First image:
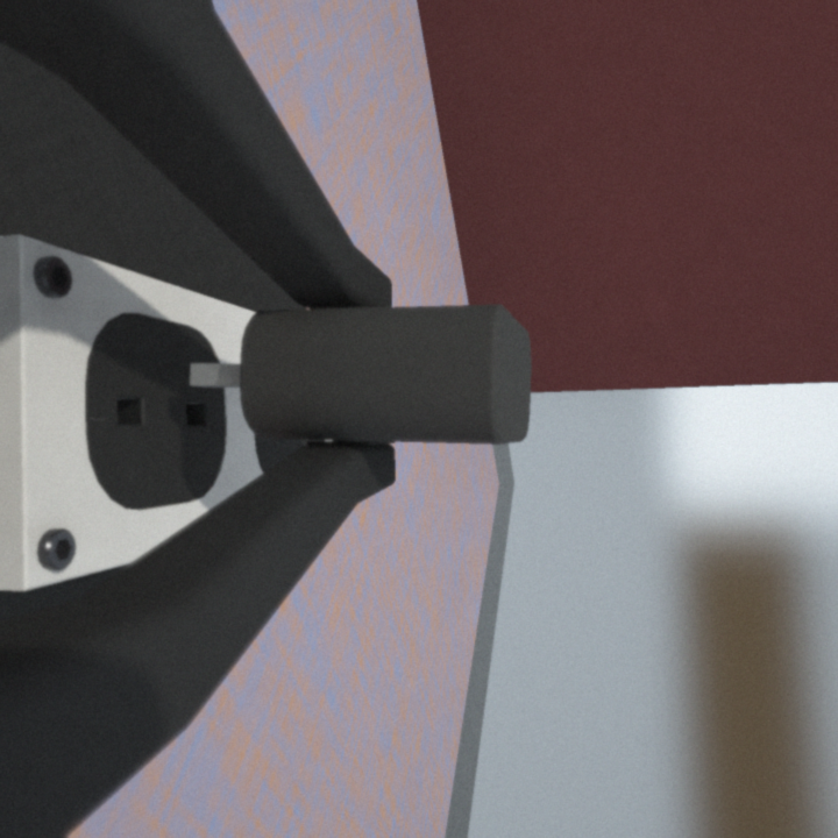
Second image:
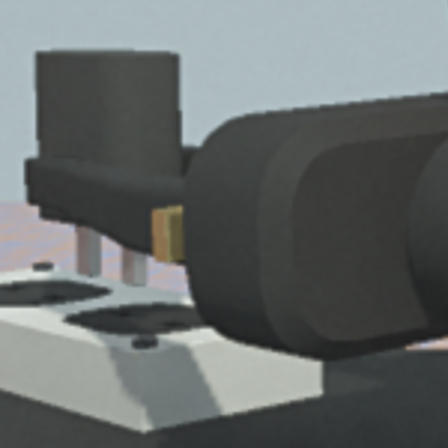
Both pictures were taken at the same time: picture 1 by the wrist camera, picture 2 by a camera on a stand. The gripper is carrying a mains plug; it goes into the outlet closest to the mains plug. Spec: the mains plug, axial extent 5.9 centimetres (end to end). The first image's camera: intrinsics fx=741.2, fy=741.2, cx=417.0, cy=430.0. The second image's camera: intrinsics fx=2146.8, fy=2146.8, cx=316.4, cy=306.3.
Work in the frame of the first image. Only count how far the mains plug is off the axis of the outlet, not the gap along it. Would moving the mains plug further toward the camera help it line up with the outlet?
Yes
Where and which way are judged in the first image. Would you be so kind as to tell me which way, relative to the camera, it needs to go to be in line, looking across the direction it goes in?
Toward the camera
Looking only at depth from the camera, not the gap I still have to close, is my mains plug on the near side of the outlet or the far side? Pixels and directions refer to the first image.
It's on the far side.
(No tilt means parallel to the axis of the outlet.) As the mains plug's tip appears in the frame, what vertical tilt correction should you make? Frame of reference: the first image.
Tip tilted down
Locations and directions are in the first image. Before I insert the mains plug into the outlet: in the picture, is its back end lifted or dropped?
Dropped
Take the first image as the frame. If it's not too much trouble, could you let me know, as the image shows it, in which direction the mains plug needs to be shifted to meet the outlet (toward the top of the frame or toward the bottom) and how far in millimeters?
Toward the bottom of the frame, 6 mm
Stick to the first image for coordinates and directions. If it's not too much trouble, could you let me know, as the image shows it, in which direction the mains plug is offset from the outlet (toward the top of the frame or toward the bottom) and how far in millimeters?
Toward the top of the frame, 6 mm
